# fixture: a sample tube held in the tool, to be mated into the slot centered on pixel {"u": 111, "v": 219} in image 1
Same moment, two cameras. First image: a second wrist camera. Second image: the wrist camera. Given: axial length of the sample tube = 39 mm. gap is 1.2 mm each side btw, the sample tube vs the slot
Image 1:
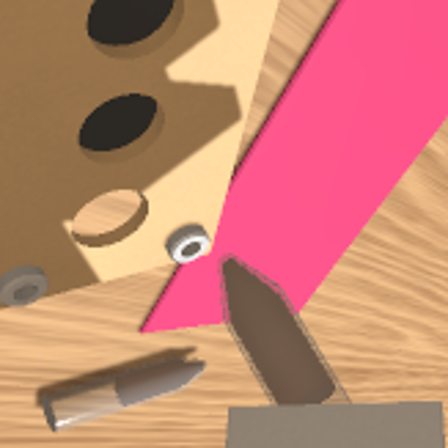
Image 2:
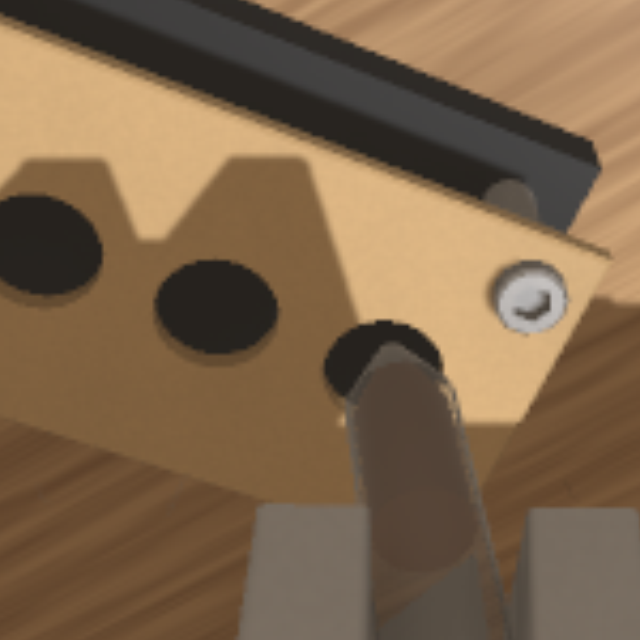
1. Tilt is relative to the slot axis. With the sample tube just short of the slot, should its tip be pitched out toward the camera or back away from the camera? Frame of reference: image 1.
Back away from the camera

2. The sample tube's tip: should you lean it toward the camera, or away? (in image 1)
away

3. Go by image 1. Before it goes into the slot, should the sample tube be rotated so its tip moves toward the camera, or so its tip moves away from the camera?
It should be rotated so its tip moves away from the camera.

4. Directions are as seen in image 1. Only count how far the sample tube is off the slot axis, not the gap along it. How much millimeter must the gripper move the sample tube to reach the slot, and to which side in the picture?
10 mm to the left

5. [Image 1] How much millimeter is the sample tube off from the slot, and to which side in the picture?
10 mm to the right
